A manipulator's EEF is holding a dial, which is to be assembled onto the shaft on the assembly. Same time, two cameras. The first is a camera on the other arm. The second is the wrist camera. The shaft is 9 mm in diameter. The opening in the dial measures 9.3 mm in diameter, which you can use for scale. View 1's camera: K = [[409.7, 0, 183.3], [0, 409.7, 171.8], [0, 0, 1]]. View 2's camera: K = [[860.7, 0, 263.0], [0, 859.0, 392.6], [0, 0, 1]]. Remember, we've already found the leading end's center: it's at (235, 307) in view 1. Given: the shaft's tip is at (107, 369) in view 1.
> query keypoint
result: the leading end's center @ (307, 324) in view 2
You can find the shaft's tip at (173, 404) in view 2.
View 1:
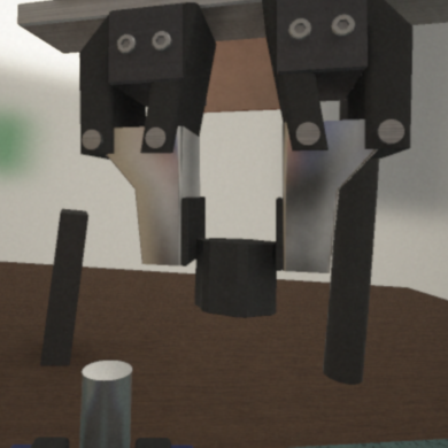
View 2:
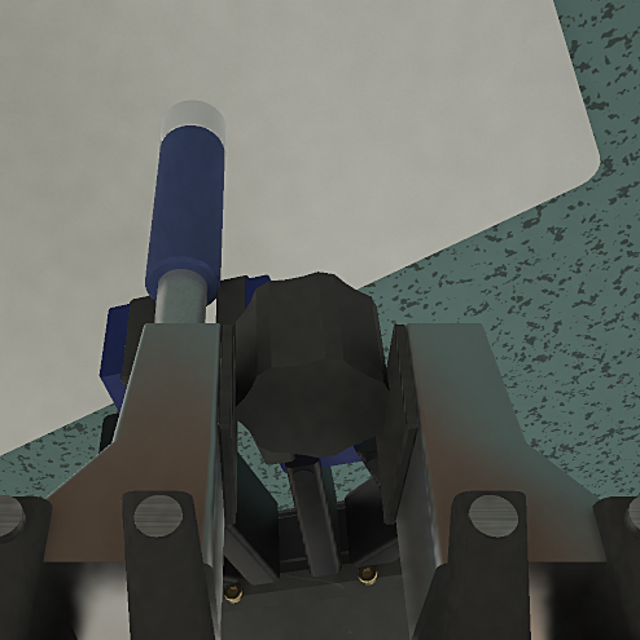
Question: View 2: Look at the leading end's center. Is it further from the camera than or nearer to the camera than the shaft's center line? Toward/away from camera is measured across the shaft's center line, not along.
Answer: Nearer
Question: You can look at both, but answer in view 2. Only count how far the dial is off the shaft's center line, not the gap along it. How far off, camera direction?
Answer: 26.2 mm too close to the camera.
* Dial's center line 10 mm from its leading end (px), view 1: (236, 263)
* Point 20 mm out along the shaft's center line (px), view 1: (111, 258)
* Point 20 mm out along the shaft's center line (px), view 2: (166, 509)
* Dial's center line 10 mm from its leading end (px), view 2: (311, 379)
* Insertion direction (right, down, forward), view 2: [-0.01, -0.77, 0.64]
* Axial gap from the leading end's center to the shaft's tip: 6.7 mm
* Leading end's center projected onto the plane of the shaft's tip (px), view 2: (305, 289)
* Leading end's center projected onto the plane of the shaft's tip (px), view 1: (235, 337)
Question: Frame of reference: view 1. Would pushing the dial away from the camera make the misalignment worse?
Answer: Yes
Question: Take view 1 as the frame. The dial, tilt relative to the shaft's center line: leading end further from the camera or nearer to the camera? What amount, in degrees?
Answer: Nearer, 1 degree
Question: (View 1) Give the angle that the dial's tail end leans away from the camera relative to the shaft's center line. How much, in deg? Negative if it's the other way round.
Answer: +1
